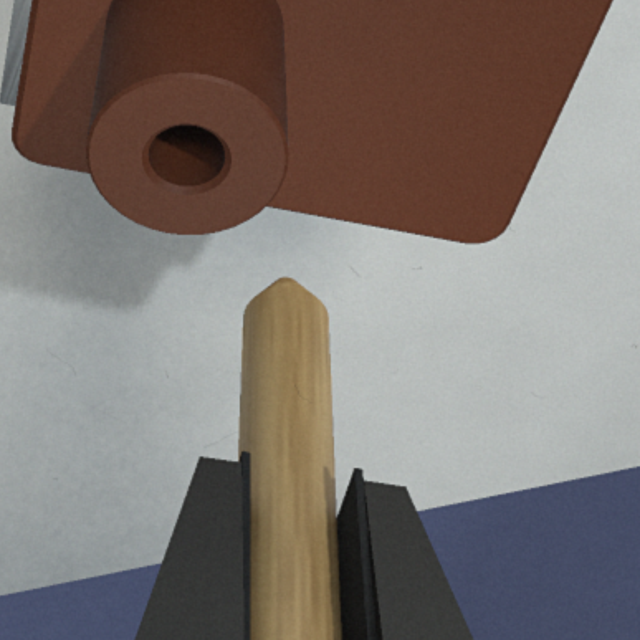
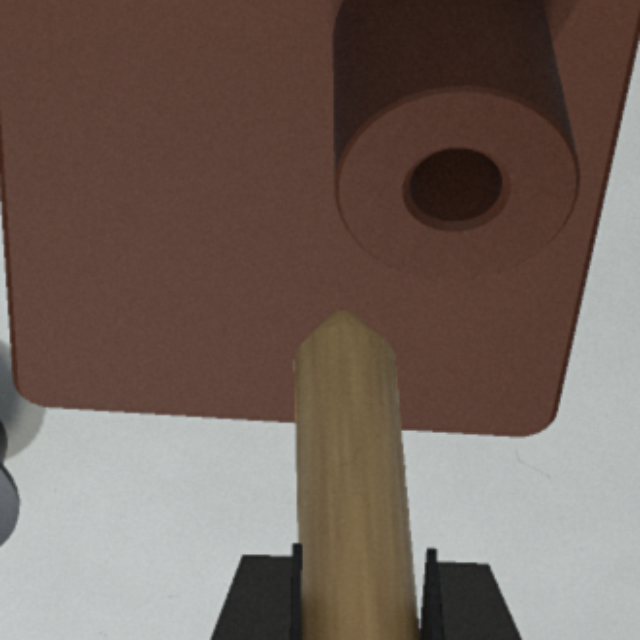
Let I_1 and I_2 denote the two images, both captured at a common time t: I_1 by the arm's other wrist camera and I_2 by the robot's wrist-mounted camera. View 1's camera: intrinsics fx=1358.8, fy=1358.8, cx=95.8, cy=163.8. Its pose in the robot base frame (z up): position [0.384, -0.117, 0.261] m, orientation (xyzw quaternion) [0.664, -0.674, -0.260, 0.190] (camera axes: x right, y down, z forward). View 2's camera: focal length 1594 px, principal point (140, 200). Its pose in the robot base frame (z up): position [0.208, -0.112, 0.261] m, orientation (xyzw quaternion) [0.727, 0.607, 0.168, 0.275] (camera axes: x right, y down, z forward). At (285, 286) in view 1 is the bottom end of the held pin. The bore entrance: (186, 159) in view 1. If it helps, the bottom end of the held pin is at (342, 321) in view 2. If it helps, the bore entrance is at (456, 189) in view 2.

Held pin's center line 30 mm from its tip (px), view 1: (286, 533)
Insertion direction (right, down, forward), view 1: [0.09, -0.60, 0.79]
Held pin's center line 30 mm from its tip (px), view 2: (359, 629)
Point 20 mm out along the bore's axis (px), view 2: (473, 339)
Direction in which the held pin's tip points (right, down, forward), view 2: [0.06, -0.63, 0.78]
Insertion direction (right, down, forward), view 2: [0.09, -0.60, 0.79]
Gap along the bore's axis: 18.0 mm
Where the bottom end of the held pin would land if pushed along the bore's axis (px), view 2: (340, 189)
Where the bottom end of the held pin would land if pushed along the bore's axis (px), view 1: (282, 173)
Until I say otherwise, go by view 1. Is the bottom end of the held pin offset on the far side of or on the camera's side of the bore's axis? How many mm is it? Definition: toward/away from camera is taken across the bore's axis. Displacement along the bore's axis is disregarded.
Far side, 1.6 mm
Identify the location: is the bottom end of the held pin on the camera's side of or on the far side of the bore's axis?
Far side
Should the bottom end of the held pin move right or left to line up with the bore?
Left
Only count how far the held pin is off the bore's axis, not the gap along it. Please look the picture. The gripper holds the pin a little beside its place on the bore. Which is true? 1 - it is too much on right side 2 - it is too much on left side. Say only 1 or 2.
1
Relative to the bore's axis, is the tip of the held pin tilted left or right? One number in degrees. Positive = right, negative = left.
1
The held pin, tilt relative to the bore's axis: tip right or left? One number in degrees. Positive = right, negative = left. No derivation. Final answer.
1
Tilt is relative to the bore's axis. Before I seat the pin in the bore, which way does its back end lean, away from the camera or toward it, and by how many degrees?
Toward the camera, by 2 degrees.
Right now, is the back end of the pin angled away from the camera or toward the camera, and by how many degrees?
Toward the camera, 2 degrees
